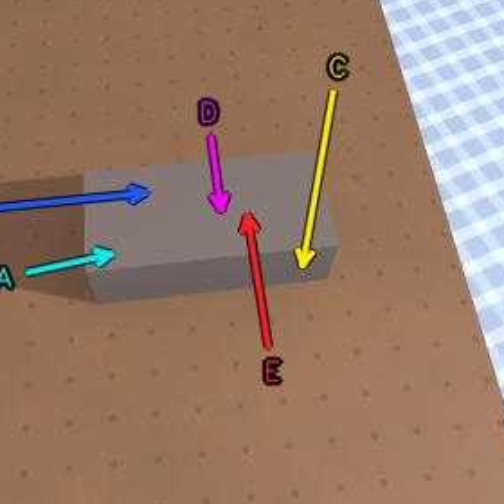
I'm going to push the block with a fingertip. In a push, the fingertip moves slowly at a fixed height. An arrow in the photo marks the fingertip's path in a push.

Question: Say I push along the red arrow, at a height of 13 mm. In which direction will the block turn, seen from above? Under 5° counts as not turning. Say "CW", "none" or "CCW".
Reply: CCW
